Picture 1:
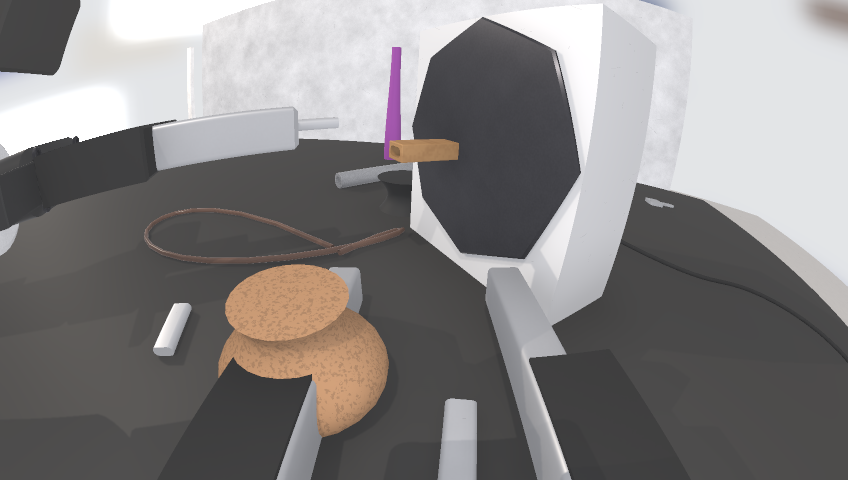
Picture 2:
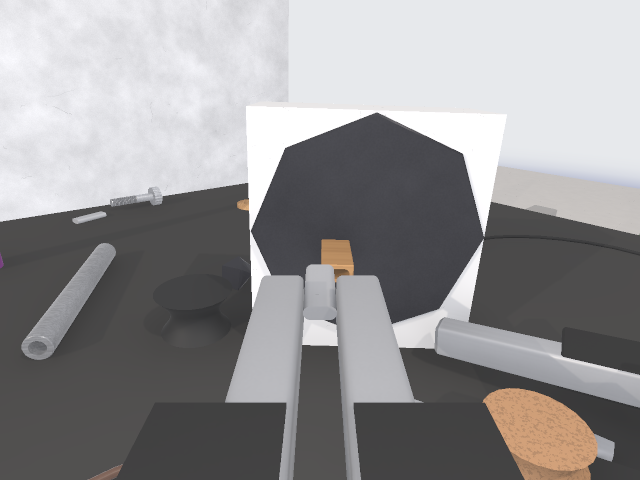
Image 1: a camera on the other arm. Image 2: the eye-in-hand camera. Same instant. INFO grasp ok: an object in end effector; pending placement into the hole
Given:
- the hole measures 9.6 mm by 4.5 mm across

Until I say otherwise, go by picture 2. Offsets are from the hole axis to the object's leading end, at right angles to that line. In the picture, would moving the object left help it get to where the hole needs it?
No

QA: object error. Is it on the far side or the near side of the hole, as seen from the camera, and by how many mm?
Near side, 13.1 mm

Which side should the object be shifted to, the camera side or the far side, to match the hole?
The far side, 13.1 mm.
